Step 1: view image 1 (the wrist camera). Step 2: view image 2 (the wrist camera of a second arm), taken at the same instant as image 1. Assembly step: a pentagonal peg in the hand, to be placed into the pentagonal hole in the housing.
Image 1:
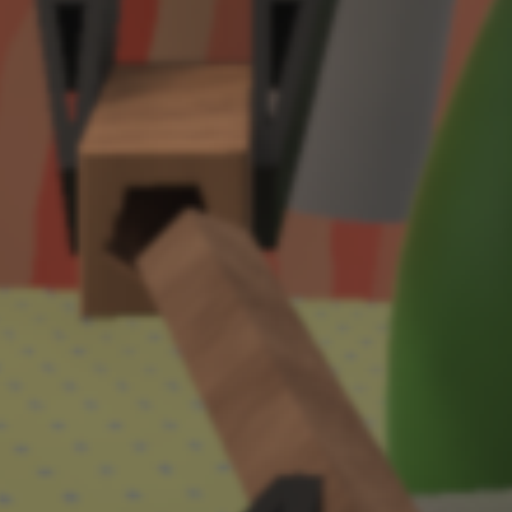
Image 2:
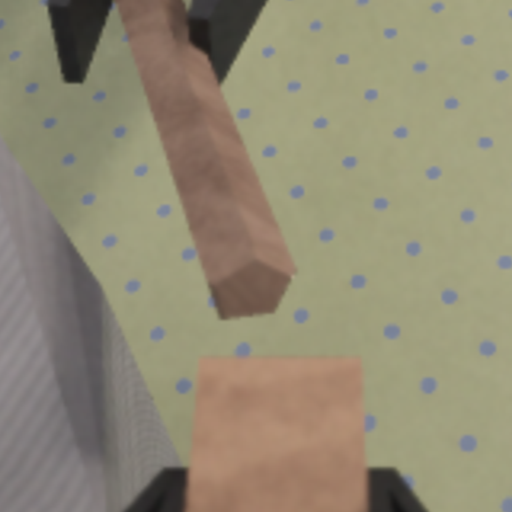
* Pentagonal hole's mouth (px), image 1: (162, 234)
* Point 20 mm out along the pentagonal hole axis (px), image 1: (148, 304)
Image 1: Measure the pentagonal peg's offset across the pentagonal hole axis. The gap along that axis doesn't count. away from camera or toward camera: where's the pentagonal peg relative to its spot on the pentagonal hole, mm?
toward camera, 2.4 mm
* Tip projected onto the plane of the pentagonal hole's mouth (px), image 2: (247, 392)
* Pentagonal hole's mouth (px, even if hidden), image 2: (281, 401)
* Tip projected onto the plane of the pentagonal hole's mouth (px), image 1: (199, 215)
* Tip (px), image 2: (252, 290)
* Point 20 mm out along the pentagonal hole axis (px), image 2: (285, 253)
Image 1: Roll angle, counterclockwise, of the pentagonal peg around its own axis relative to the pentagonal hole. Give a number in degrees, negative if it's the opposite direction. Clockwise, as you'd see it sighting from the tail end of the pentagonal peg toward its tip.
-28
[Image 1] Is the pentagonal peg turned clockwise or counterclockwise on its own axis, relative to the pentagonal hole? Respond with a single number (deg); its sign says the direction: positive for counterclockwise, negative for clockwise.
-28
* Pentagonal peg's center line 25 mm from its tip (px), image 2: (205, 162)
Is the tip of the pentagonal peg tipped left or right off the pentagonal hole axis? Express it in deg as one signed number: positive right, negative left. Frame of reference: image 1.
-18
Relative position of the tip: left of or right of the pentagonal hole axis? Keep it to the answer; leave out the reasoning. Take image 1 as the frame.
Right
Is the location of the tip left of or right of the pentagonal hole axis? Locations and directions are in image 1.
Right
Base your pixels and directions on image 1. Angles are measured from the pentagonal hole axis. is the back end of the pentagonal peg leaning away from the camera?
yes
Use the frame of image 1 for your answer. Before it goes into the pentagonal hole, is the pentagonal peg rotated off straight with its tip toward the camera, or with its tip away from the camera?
It's rotated with its tip toward the camera.
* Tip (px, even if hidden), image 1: (192, 258)
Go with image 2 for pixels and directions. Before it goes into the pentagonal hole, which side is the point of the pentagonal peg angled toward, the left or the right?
It's angled toward the right.
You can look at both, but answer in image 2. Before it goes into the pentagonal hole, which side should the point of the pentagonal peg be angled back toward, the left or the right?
It should be angled back toward the left.
